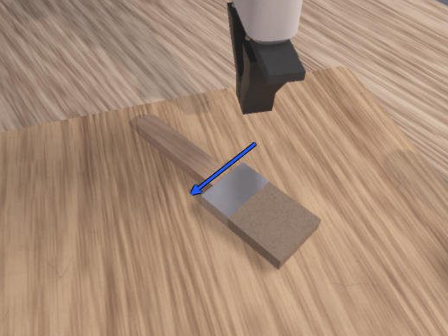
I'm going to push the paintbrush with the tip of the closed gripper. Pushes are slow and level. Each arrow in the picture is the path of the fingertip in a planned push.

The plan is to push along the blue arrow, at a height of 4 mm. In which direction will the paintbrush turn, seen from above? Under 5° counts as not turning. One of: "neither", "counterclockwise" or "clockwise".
counterclockwise
